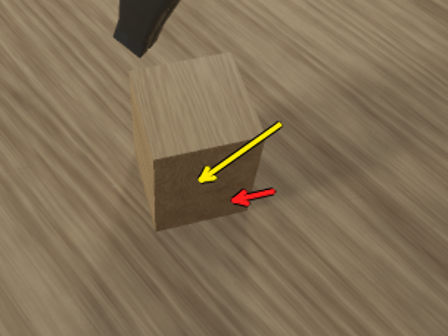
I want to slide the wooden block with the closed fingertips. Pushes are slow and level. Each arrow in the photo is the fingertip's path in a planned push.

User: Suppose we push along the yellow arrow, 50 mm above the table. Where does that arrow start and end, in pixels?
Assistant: From (279, 124) to (201, 179)

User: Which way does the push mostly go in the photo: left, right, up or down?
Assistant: left

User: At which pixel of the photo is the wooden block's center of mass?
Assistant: (191, 145)

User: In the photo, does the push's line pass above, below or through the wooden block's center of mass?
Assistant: Below it

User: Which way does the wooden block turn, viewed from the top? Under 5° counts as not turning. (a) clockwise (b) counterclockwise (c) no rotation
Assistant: a
